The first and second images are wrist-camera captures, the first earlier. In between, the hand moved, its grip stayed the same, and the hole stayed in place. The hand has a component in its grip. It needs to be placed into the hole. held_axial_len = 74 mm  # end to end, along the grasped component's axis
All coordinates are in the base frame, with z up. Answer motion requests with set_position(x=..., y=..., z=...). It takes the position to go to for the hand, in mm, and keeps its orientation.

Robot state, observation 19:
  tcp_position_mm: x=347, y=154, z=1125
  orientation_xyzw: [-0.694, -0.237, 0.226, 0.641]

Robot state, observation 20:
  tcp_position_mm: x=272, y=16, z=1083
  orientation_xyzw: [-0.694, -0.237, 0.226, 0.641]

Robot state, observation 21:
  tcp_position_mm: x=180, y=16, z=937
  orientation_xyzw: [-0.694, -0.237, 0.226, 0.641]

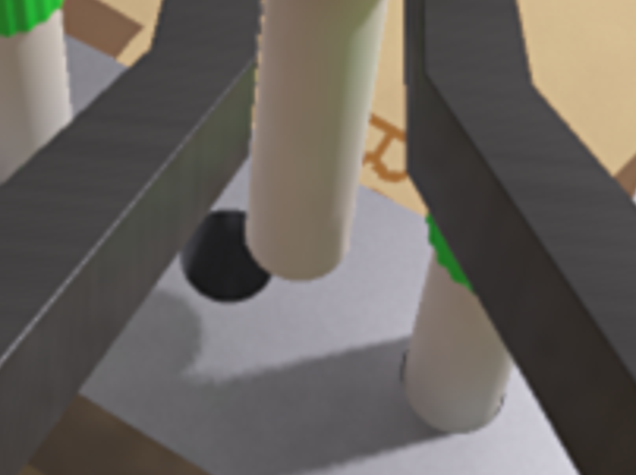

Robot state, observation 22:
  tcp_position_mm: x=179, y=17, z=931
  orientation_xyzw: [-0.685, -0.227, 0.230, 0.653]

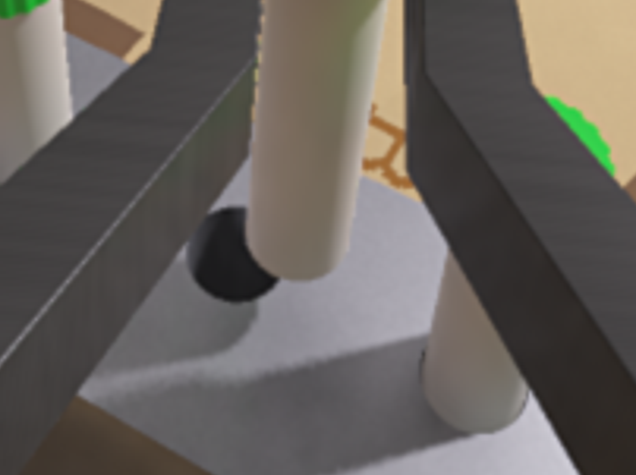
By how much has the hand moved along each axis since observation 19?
x=-168, y=-137, z=-194
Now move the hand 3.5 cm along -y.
set_position(x=179, y=-18, z=931)
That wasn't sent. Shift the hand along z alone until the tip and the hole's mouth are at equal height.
set_position(x=179, y=17, z=921)
